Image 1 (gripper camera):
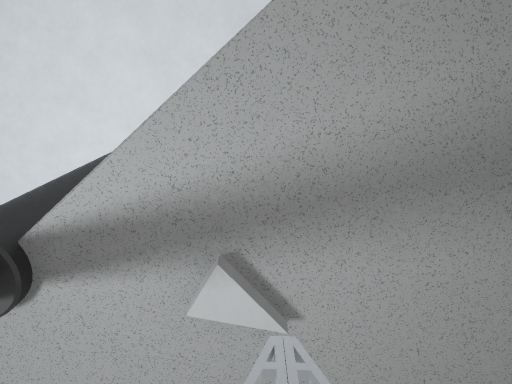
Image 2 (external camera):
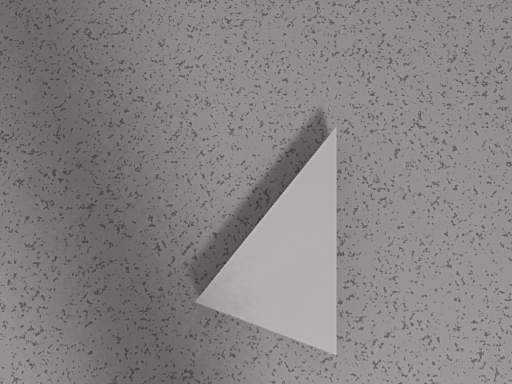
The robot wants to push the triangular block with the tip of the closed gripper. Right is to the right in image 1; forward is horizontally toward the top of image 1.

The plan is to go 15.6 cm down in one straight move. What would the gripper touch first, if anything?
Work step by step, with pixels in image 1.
Path of the gripper's tip: (282, 340) to (268, 203)
Height above the table: 19.5 cm to 3.9 cm
Nothing is in the way.
Answer: Nothing
